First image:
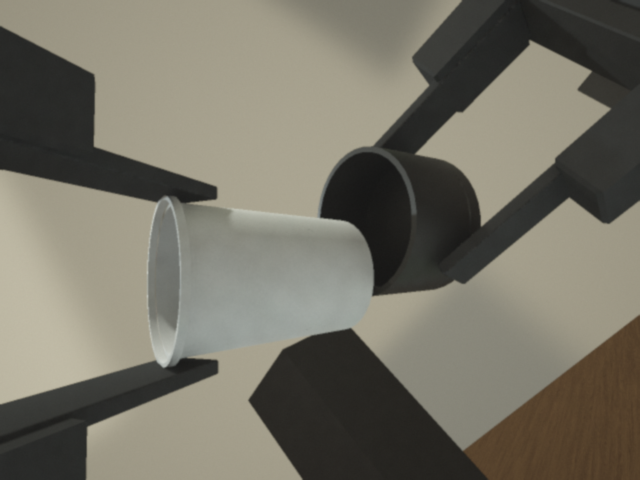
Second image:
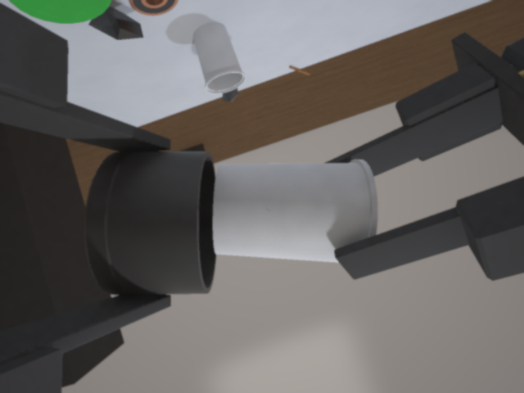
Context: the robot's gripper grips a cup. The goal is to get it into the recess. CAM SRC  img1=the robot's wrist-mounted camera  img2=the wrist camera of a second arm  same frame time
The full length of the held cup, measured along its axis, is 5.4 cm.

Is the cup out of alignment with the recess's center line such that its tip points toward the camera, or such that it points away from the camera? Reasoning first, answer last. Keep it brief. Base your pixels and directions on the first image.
If it were straight, the cup would be seen about 53° from end-on
It's seen about 55° from end-on
Its back end leans 55 - 53 = 2° away from the camera, so its tip points toward the camera
Final answer: toward

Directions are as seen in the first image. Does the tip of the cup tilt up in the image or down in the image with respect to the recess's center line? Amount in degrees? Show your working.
Tip at (338, 274)
50 mm back along its center line: (179, 279)
If it were straight, that would be at (180, 283)
The difference has a component of 4.2 px up in the image
At about 3.94 px/mm, that's 4.2 / 3.94 = 1.1 mm
Its back end leans asin(1.1 / 50) = 1° that way, so its tip points down in the image
Final answer: 1 deg down

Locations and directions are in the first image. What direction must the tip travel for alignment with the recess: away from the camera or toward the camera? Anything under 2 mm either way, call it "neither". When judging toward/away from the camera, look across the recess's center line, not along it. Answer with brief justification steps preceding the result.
The first image: tip at (338, 274), recess at (358, 222)
The second image: tip at (218, 208), recess at (209, 221)
Let g be the gap along the axis, d the offset away from the first image's camera, and s the offset downward in the first image
s ≈ 16.5 mm
In the first image it looks 5.9 mm out along the axis: 0.76 g + 0.64 d - 0.06 s = 5.9
In the second image it looks 3.4 mm out along the axis: 0.99 g + 0.1 d + 0.1 s = 3.4
Solving: g = 0.8 mm, d = 9.8 mm
Final answer: toward
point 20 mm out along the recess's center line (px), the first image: (303, 219)
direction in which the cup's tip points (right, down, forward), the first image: [0.84, 0.02, 0.54]
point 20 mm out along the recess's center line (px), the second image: (270, 220)
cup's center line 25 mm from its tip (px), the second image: (282, 210)
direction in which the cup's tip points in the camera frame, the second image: [-1.00, -0.03, -0.03]
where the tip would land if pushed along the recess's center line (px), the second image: (216, 208)
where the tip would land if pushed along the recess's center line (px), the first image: (340, 274)

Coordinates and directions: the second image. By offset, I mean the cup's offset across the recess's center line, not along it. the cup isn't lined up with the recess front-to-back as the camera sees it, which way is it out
back, away from the camera

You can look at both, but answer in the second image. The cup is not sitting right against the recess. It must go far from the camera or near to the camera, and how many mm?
Near to the camera, by 18.6 mm.

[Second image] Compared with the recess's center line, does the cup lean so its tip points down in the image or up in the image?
up

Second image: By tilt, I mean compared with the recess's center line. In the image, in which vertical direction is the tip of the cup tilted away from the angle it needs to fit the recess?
Up
